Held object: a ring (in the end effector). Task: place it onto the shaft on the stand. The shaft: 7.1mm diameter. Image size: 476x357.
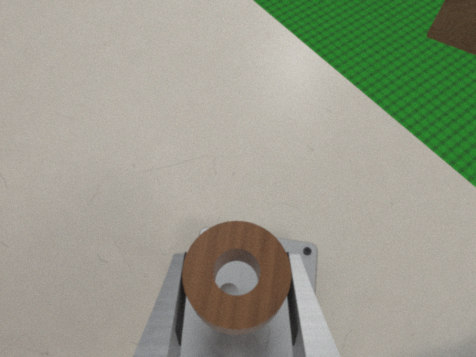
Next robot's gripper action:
Move the ring 2.8 mm left. Then slide it straight on.
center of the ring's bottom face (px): (236, 282)
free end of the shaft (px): (228, 293)
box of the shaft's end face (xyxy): [218, 282, 238, 303]
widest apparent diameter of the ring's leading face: 99 px
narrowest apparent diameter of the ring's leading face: 98 px
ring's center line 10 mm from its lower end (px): (236, 274)
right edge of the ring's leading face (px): (285, 282)
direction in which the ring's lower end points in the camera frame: [0.00, 0.48, 0.88]
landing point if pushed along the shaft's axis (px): (236, 289)
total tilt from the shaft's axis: 0.2°
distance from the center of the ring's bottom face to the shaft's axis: 3.0 mm
